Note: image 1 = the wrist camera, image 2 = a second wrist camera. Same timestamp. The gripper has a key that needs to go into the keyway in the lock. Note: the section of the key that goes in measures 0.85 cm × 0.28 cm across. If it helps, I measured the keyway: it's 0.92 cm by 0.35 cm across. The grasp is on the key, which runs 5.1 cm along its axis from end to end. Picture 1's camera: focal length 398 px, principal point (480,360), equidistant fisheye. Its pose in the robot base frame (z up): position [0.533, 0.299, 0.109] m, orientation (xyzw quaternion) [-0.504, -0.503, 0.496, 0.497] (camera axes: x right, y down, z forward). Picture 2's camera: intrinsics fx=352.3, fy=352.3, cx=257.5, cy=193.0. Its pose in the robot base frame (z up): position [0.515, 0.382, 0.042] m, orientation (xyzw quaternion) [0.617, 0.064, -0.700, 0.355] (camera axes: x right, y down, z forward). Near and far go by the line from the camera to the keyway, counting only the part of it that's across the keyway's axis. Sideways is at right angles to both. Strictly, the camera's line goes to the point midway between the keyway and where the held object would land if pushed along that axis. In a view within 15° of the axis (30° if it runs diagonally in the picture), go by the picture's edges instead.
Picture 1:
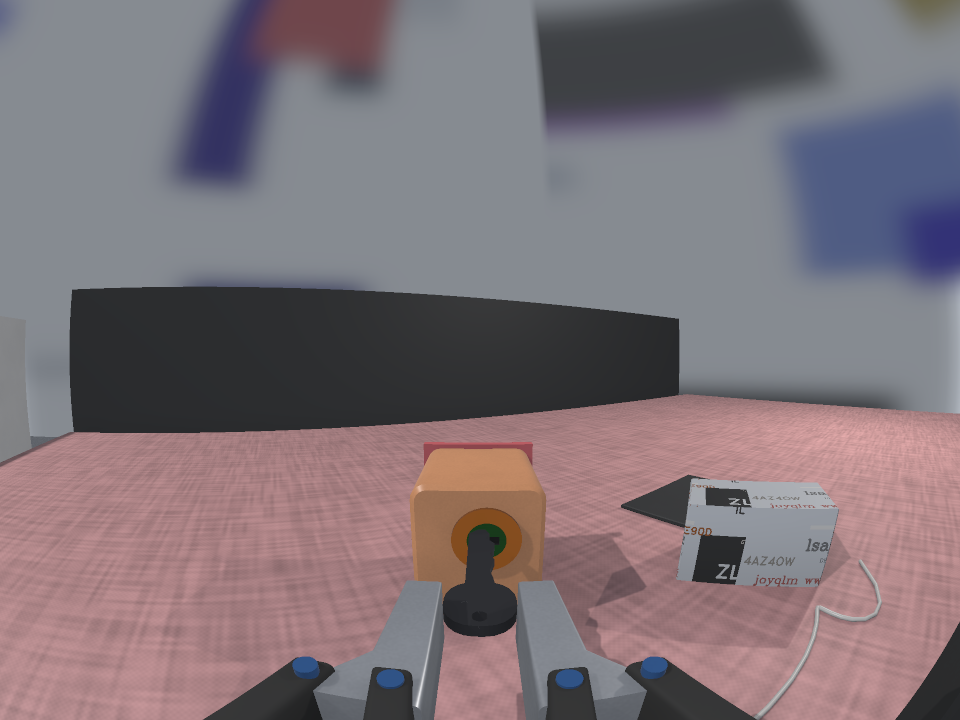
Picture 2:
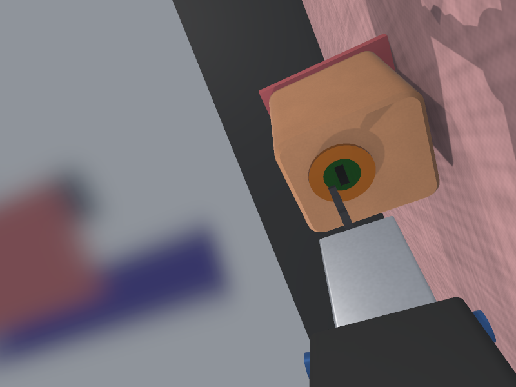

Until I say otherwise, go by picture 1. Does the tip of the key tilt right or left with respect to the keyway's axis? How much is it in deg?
1 degree right
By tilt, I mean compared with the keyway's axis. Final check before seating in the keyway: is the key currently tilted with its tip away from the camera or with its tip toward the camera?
It is tilted with its tip 3° toward the camera.
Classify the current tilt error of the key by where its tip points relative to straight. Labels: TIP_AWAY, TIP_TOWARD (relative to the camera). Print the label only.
TIP_TOWARD
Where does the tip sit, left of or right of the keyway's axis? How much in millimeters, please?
2 mm left
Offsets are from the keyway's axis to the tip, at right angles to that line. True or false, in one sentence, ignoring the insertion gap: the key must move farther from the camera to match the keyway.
True, it must move farther from the camera.
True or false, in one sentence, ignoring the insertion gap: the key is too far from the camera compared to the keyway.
False, it is not too far from the camera.
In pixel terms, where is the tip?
(481,532)
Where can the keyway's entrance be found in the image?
(486,541)
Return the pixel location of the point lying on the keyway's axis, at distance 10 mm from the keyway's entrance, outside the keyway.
(487,553)
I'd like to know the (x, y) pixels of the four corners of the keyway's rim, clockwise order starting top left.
(473,537), (499,536), (499,545), (473,545)
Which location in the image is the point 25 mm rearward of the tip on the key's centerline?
(480,572)
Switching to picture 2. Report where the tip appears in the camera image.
(332,188)
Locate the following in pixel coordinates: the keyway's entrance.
(342,175)
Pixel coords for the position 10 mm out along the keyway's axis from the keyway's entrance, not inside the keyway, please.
(347,189)
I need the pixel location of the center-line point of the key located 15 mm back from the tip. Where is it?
(342,212)
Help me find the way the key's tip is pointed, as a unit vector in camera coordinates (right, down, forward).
[-0.07, -0.57, 0.82]
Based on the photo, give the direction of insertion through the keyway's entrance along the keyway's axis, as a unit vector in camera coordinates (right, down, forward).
[-0.01, -0.58, 0.82]
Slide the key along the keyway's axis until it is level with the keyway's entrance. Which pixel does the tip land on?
(330,183)
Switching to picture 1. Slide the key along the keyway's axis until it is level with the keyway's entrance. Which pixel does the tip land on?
(481,528)
